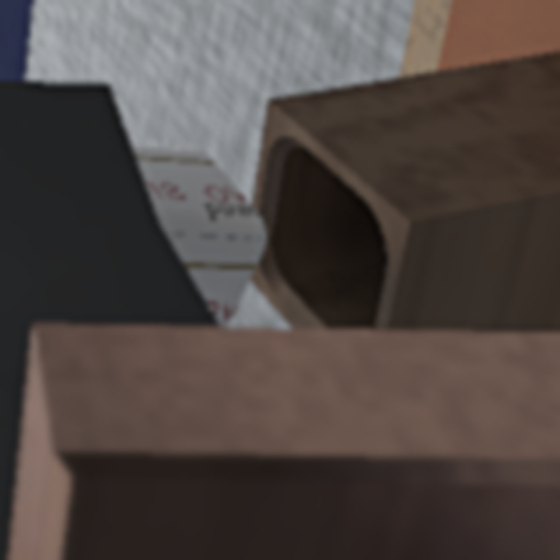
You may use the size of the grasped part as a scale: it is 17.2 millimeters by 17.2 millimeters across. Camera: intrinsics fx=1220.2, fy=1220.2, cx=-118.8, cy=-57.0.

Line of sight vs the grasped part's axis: 53 degrees
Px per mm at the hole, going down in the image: 9.2

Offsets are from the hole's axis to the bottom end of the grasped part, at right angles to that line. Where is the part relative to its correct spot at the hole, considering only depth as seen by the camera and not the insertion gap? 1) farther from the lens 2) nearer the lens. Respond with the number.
1

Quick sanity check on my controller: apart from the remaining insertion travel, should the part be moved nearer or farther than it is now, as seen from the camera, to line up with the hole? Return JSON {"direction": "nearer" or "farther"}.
{"direction": "nearer"}
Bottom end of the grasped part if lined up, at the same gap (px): (229, 267)
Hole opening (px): (315, 249)

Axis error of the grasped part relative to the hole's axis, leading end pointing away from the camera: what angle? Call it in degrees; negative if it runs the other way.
10

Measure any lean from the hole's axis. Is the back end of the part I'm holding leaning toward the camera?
Yes.

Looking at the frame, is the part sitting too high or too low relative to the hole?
Too high

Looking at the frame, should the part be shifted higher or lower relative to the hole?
Lower
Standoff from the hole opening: 11.3 mm
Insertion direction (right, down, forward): [0.96, -0.11, 0.27]
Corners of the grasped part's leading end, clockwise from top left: (196, 143), (272, 230), (218, 347), (150, 253)
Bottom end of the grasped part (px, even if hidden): (207, 242)
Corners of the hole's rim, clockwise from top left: (278, 133), (385, 229), (355, 373), (257, 266)
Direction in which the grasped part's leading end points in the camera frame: [0.93, 0.12, 0.36]

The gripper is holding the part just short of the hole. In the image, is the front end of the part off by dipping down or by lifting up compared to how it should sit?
down

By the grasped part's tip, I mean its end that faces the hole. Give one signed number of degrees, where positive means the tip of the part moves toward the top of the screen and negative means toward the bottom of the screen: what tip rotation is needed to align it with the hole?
10
